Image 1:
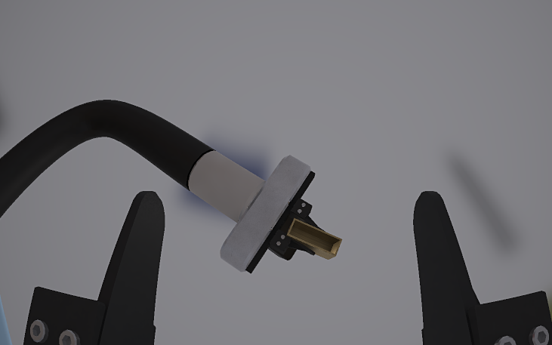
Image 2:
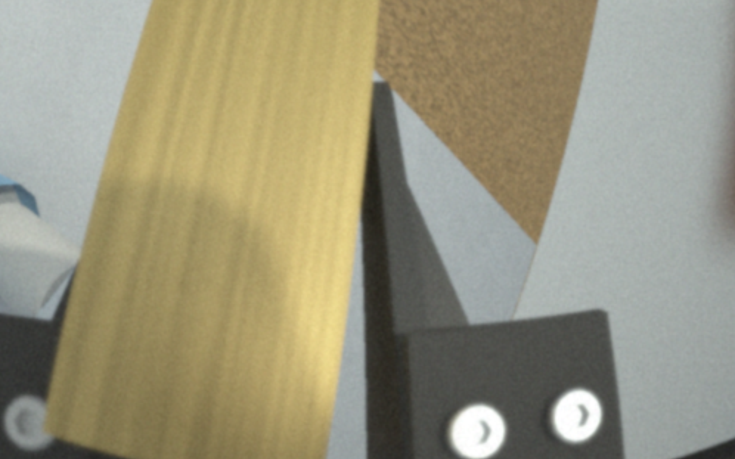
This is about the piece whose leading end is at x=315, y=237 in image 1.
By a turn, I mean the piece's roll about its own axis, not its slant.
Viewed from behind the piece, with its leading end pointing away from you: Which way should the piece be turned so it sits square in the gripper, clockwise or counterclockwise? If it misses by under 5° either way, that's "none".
counterclockwise
